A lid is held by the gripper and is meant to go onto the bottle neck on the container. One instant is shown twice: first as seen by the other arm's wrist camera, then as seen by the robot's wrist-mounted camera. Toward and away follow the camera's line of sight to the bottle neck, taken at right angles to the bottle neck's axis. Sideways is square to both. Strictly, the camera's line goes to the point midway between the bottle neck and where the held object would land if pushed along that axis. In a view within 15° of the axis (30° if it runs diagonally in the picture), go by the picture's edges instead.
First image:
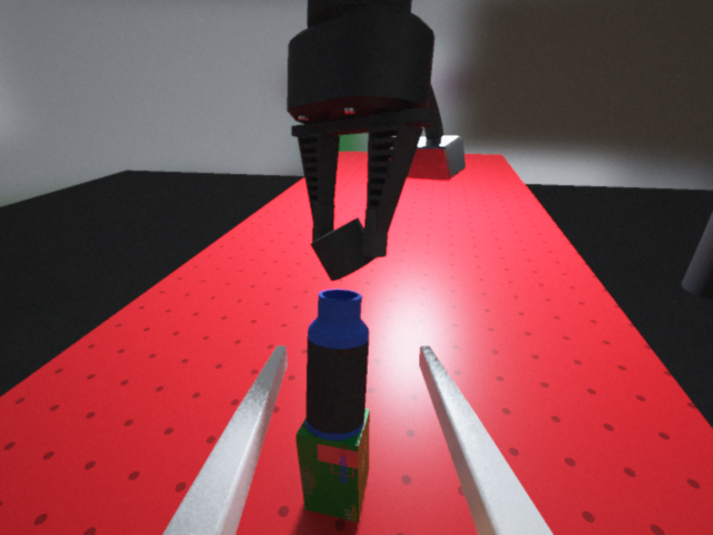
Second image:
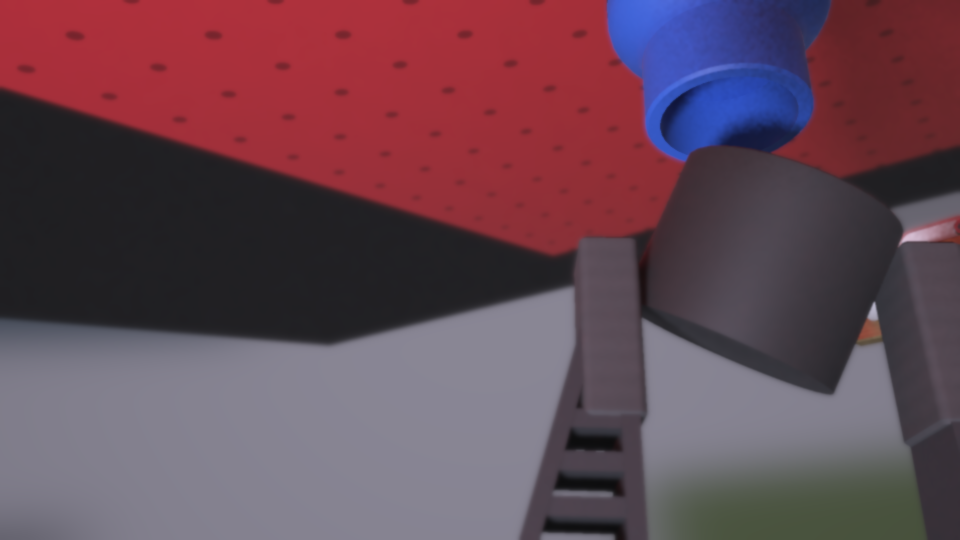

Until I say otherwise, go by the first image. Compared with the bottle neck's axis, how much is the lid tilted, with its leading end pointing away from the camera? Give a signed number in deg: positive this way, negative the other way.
-2.8
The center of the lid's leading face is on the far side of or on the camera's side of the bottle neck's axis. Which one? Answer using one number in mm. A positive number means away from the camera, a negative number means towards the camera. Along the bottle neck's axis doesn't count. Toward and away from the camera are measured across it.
-1.3
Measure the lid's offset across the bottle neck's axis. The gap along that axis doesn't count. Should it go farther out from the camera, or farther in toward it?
Farther out from the camera, 1.3 mm.
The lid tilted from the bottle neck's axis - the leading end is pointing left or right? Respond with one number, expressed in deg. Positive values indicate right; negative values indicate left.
31.5
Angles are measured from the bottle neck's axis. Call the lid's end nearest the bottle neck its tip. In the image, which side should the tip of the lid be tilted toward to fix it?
Left
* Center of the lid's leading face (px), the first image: (354, 267)
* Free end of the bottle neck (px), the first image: (340, 294)
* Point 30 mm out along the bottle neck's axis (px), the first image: (342, 241)
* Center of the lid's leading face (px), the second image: (790, 195)
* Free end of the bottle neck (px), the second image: (727, 120)
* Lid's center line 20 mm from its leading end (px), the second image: (732, 326)
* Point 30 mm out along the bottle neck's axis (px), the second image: (747, 299)
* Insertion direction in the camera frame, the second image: [0.05, -0.89, 0.46]
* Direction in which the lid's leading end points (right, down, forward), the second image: [0.42, -0.90, 0.06]
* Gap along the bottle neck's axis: 16.0 mm
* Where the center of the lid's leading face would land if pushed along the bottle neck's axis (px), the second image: (777, 103)
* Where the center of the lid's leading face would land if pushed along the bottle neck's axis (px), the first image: (353, 295)
